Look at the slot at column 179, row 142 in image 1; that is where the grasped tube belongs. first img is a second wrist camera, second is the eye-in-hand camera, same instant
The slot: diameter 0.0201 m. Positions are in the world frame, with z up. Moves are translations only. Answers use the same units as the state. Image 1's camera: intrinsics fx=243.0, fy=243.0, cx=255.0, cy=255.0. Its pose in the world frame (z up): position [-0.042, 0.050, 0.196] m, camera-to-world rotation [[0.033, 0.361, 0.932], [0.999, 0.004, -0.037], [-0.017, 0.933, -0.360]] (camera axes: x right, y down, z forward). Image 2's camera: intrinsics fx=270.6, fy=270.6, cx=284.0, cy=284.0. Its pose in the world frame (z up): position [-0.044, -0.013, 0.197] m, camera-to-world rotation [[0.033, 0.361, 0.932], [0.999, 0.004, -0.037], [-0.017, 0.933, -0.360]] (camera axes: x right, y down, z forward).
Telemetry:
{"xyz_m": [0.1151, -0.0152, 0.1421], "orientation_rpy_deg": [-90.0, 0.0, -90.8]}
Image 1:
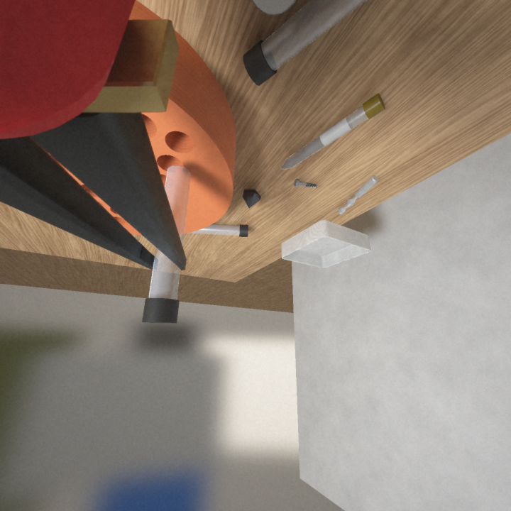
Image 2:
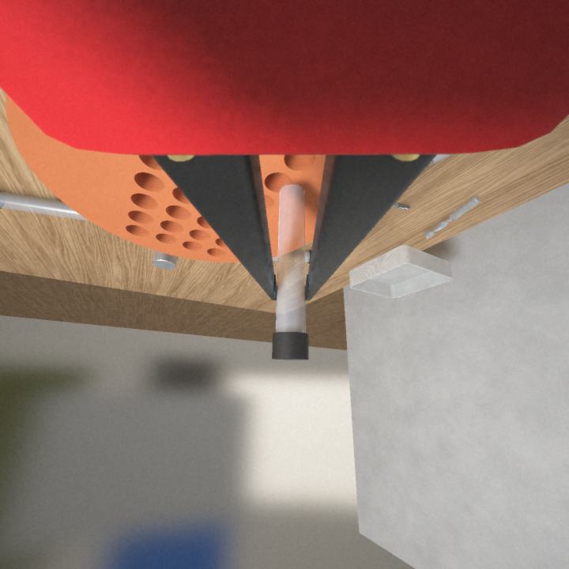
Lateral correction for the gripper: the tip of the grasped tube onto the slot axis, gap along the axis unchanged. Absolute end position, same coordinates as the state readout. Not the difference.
[0.0973, -0.0105, 0.1421]
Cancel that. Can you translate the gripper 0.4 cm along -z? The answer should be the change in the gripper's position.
[0.0000, 0.0000, -0.0040]
